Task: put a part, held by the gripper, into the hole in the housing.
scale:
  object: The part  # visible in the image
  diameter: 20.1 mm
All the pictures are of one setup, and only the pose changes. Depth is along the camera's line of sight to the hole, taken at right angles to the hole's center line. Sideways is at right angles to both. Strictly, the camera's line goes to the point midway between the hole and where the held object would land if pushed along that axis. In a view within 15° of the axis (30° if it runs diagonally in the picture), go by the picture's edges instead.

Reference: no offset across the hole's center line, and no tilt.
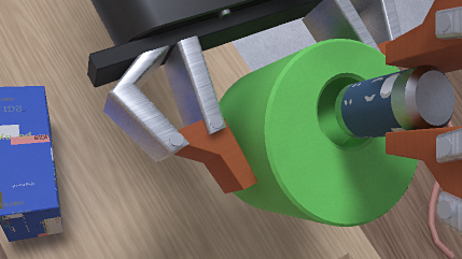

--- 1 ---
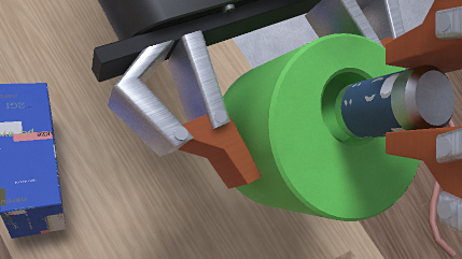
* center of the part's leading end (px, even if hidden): (354, 111)
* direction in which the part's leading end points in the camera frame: [-0.54, 0.02, 0.84]

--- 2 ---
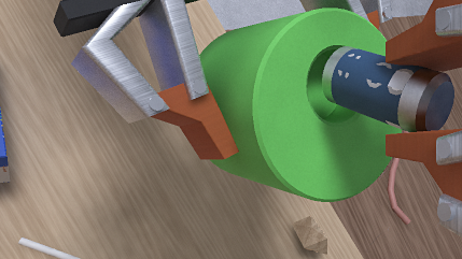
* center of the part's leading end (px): (337, 73)
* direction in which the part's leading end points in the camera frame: [-0.74, -0.35, 0.57]

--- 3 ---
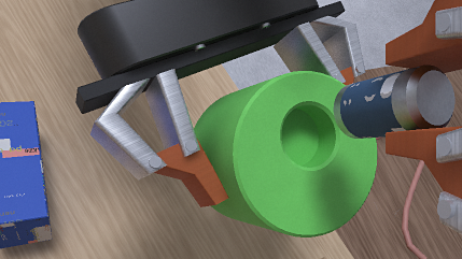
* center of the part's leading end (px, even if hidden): (353, 111)
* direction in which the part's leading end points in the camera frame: [-0.56, 0.02, 0.83]

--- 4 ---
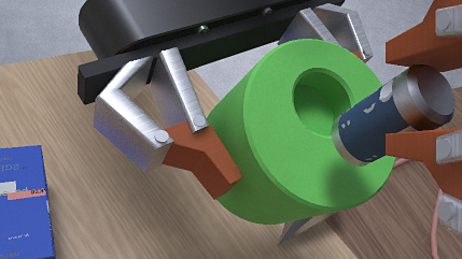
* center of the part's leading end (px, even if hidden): (350, 141)
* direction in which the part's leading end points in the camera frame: [-0.59, 0.36, 0.72]

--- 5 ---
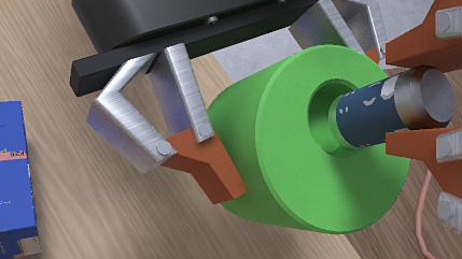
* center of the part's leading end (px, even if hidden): (346, 123)
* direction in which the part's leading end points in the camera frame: [-0.64, 0.15, 0.75]

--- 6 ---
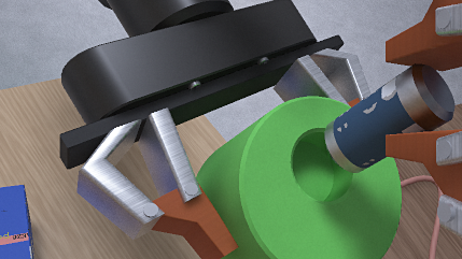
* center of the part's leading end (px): (341, 149)
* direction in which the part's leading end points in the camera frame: [-0.69, 0.44, 0.57]

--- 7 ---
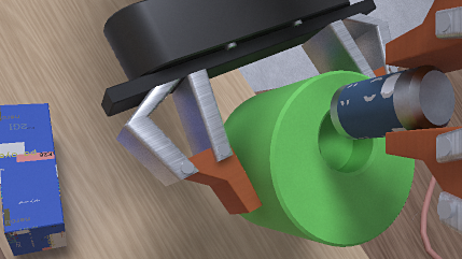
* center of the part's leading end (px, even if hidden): (348, 112)
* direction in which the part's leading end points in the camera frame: [-0.62, 0.04, 0.79]
